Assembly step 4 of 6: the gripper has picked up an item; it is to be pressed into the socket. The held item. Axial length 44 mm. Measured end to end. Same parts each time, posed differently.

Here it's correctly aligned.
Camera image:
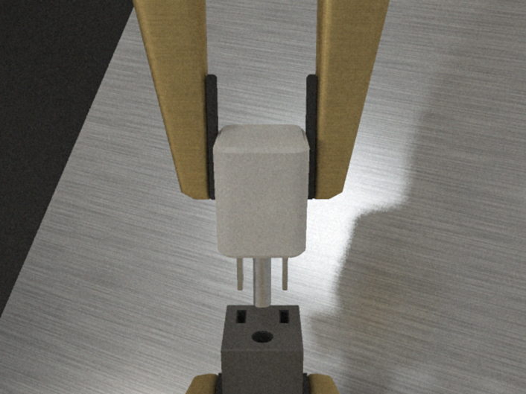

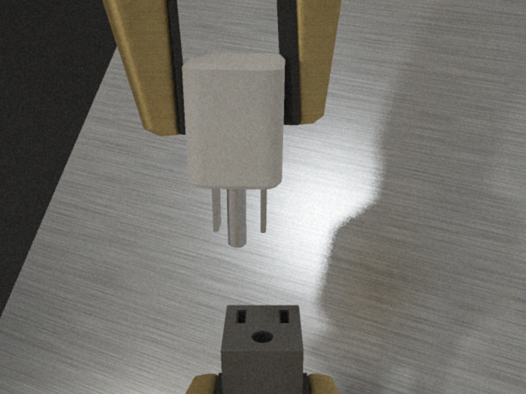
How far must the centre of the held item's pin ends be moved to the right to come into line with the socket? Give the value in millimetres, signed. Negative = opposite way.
6.1
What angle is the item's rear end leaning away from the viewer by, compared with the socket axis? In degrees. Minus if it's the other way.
0
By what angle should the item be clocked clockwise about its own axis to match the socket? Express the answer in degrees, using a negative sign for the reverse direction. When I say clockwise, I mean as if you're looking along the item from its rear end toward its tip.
-2
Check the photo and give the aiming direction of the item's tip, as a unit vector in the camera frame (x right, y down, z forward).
[-0.01, 0.90, 0.44]

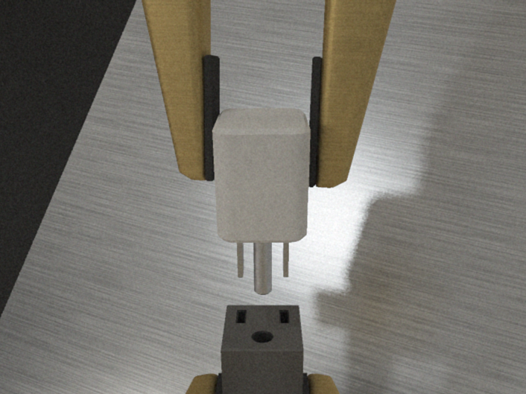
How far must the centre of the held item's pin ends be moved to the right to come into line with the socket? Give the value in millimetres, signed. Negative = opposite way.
-0.2
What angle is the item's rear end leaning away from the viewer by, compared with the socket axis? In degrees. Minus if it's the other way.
0
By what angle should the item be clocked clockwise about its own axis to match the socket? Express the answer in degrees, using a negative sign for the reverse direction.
0
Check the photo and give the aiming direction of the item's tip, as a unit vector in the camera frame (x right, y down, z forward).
[0.00, 0.90, 0.44]

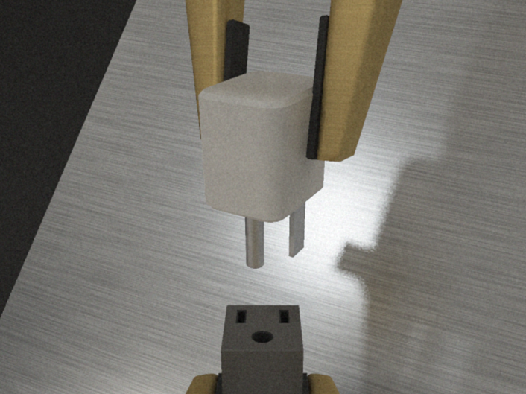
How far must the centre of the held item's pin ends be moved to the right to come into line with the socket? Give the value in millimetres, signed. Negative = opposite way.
-1.2
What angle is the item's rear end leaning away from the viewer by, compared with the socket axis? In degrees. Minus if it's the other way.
-5
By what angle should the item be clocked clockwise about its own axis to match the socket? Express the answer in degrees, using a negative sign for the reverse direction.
-30
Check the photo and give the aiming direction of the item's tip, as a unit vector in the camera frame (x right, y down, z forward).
[0.00, 0.86, 0.52]
